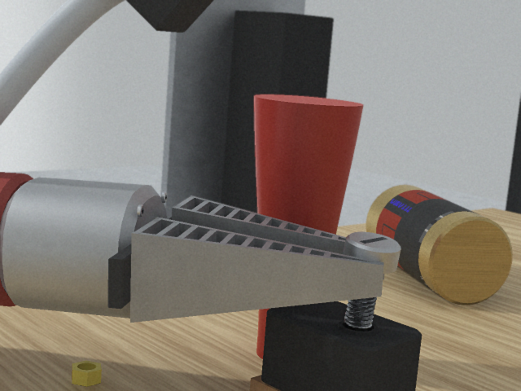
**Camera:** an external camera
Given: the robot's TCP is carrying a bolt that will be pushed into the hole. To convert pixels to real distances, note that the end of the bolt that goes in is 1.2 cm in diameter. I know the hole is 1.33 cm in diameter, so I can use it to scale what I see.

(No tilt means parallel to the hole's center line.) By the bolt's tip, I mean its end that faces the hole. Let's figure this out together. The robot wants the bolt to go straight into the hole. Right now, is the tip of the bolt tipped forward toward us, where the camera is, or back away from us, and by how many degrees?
Back away from us, 4 degrees.
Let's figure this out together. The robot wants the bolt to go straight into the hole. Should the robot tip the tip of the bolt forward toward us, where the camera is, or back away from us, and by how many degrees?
Forward toward us, 4 degrees.
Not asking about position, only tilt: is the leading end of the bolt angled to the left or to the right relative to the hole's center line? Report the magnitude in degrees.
5° left
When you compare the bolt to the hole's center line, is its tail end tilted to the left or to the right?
Right
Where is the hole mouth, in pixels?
(358, 325)
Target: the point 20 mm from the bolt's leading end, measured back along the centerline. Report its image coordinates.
(366, 279)
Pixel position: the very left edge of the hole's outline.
(342, 324)
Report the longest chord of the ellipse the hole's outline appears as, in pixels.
32
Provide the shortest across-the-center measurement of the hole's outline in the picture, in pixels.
10
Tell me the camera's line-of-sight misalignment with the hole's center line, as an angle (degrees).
72
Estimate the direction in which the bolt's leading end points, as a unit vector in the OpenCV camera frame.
[-0.15, 0.95, 0.26]
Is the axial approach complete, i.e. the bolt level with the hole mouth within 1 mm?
Yes
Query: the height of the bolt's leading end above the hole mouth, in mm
1
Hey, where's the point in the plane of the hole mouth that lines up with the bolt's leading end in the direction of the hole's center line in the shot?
(357, 325)
